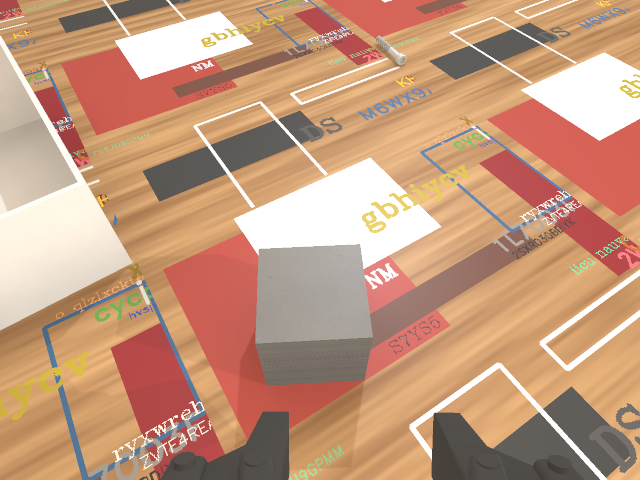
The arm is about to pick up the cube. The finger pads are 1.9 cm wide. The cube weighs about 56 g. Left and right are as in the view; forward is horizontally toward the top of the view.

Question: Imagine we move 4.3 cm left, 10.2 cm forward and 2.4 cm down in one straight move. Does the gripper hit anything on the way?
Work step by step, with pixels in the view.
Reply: Path of the gripper's tip: (360, 444) to (249, 218)
Height above the table: 4.8 cm to 2.4 cm
After 4.0 cm, a finger hits the cube at (365, 337).
Answer: Yes
